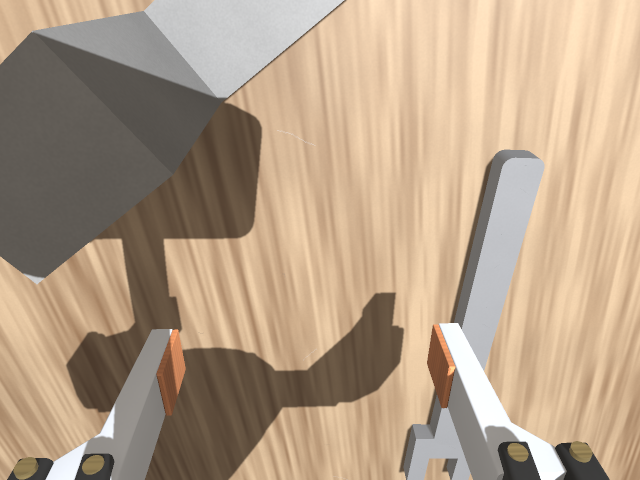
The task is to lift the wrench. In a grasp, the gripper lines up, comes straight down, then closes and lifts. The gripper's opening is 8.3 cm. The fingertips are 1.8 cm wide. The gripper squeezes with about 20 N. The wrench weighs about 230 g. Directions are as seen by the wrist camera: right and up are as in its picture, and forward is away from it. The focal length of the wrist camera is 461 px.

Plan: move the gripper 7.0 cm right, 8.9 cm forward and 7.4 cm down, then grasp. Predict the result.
It's held firmly, and lifts cleanly.

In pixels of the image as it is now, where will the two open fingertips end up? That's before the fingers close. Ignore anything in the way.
(366, 449) and (521, 445)

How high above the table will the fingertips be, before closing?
0.5 cm

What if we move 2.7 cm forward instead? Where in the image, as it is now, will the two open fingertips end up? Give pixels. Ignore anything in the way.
(203, 332) and (413, 328)

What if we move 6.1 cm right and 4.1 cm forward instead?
(355, 326) and (549, 322)

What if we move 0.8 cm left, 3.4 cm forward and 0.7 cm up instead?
(188, 311) and (390, 307)
